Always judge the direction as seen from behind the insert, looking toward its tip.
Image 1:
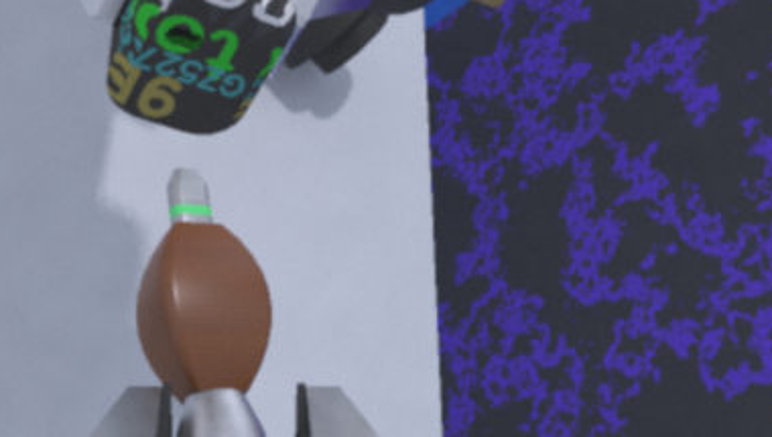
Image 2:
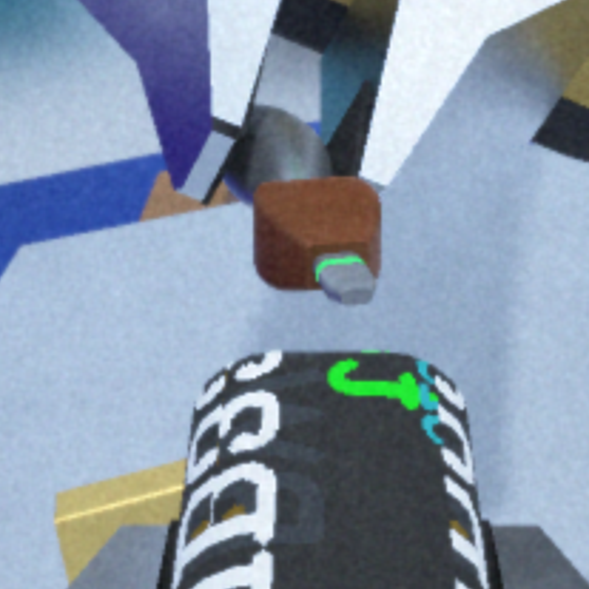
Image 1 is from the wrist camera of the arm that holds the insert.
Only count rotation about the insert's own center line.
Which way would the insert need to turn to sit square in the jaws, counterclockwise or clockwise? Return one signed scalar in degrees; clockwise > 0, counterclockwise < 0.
-24
